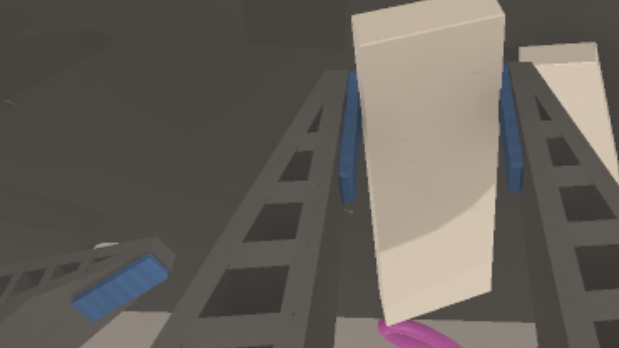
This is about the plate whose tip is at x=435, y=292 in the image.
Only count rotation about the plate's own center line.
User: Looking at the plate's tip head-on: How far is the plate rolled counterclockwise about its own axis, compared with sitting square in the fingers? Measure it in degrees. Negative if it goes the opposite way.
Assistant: -14
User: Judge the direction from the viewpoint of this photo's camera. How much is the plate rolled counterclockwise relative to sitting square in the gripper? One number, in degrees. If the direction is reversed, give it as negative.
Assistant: 14
